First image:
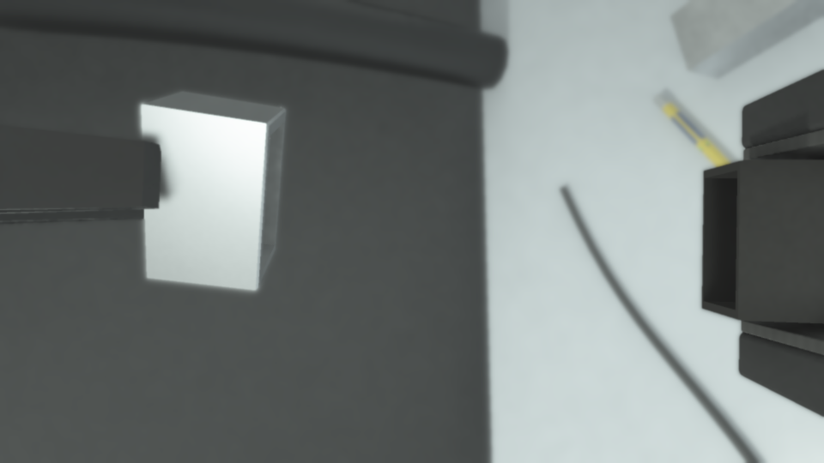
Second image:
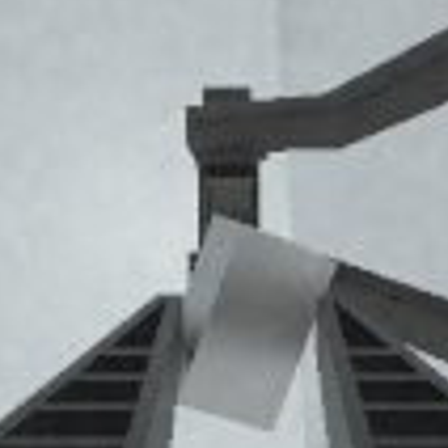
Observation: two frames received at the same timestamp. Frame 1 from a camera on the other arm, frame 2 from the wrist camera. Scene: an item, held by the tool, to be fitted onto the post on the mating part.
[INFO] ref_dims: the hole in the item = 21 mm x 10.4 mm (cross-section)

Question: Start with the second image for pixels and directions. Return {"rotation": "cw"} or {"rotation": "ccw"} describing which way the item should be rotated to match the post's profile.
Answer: {"rotation": "ccw"}

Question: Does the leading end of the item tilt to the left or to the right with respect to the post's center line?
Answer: Left

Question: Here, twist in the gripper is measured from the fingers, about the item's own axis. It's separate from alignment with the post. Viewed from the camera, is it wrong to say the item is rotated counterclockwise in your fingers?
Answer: Yes

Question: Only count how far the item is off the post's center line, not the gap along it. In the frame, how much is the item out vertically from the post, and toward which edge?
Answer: 5.3 mm, toward the top edge

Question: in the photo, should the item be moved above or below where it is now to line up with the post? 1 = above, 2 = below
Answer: 2

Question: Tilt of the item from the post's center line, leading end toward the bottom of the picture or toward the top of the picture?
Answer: Down

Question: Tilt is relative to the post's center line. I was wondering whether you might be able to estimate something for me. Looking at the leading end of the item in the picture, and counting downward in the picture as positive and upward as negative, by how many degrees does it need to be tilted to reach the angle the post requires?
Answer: -6.6°
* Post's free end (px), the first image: (719, 239)
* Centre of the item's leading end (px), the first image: (272, 197)
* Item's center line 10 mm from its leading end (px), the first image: (204, 187)
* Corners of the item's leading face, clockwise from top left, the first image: (268, 124), (286, 107), (275, 250), (257, 291)
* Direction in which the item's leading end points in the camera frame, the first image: [0.98, 0.13, 0.13]
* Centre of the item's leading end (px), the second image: (228, 308)
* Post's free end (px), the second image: (229, 228)
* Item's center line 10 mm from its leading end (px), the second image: (246, 323)
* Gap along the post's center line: 63.4 mm
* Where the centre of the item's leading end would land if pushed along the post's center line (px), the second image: (227, 202)
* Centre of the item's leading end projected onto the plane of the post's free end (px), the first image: (718, 201)

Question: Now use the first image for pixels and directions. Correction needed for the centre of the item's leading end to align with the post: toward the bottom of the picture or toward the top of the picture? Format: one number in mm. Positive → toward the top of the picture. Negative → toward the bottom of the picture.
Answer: -5.3

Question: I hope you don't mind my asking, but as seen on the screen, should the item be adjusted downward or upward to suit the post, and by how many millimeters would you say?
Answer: Downward, 5.3 mm

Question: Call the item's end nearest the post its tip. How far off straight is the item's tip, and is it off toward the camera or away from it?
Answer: 13.9°, away from the camera
